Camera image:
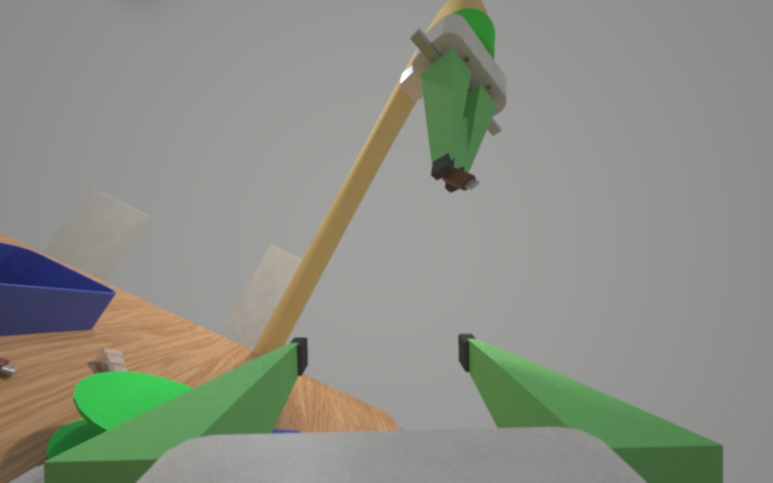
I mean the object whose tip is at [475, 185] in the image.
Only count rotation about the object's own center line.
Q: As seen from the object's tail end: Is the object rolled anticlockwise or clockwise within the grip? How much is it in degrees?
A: anticlockwise, 15.8 degrees
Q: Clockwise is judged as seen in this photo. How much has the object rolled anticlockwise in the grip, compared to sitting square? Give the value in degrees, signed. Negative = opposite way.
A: -15.8
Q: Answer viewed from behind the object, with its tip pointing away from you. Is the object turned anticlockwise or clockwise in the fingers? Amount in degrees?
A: anticlockwise, 15.8 degrees
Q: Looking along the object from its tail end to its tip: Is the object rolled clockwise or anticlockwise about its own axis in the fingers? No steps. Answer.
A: anticlockwise
